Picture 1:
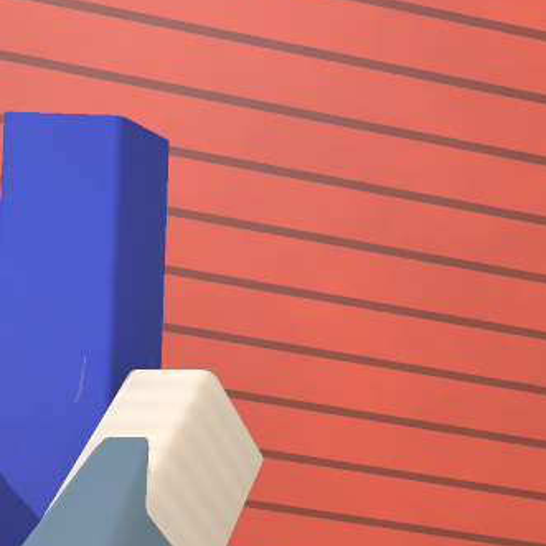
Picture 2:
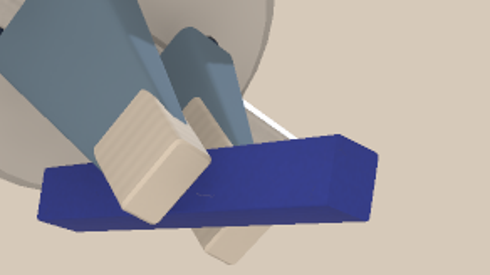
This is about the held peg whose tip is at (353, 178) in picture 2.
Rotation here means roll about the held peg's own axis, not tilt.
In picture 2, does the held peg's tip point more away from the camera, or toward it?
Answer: Toward
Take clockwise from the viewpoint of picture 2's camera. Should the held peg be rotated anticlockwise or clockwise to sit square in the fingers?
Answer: Clockwise
